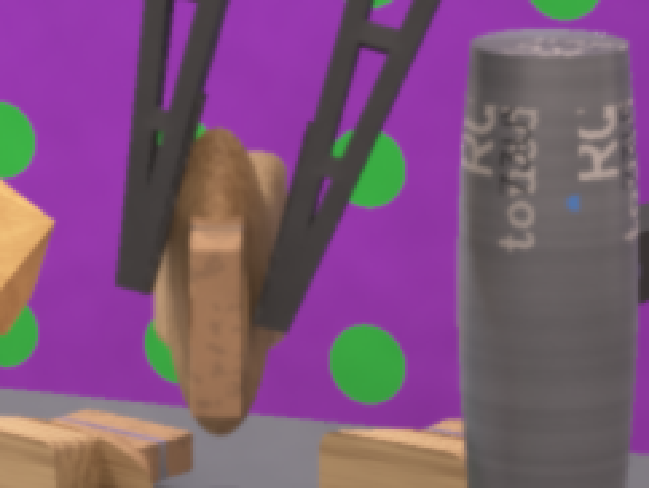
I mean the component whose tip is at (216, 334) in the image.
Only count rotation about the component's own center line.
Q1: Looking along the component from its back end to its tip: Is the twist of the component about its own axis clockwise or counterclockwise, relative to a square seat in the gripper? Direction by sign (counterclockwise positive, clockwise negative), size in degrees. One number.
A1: -14.3
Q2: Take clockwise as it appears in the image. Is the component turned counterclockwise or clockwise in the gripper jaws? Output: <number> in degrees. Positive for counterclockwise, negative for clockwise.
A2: 14.3
